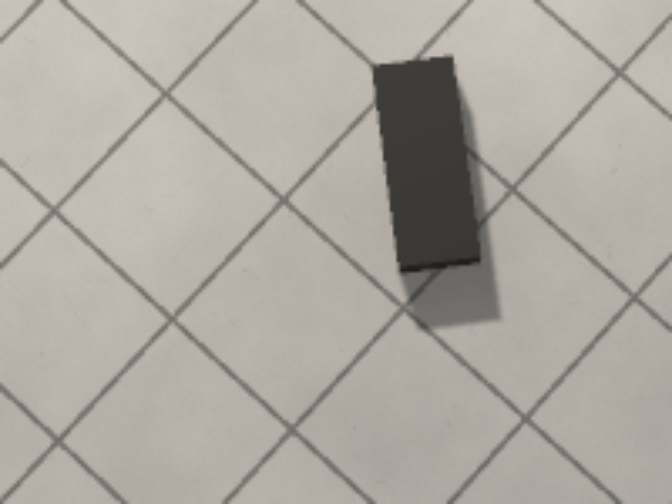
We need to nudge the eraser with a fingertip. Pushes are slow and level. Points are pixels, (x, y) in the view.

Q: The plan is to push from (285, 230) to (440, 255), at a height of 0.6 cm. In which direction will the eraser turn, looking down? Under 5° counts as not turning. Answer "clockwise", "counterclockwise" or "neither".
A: counterclockwise
